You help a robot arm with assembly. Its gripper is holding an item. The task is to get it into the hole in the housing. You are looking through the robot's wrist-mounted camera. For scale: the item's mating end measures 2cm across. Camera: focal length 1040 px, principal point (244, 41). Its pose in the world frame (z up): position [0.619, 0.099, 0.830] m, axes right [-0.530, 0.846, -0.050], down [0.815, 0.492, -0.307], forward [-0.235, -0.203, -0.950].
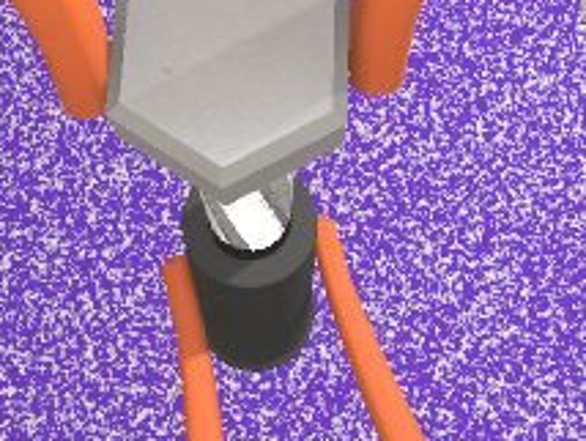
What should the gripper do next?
Tilt the item's back end 11.6° farther from the camera, pivoting on its tip. Then guide it straight in.
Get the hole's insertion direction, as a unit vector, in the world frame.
[0.20, 0.10, -0.98]
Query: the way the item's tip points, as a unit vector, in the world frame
[0.03, -0.01, -1.00]
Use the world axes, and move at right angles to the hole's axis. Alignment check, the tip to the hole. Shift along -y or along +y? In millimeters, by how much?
0.3 mm -y
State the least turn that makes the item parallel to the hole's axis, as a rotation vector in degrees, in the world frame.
[6, -10, 0]
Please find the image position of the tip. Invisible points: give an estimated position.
(249, 209)
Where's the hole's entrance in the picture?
(249, 220)
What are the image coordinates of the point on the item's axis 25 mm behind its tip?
(247, 189)
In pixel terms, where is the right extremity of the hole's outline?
(291, 217)
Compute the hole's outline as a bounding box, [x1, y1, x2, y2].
[207, 181, 291, 260]
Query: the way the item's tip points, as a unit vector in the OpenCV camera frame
[0.03, 0.32, 0.95]
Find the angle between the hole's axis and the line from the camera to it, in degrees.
20.9
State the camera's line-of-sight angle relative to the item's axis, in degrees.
9.9
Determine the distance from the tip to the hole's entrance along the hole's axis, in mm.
7.4
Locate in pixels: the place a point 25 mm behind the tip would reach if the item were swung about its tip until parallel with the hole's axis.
(247, 167)
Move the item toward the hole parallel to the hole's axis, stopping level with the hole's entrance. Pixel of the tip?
(250, 220)
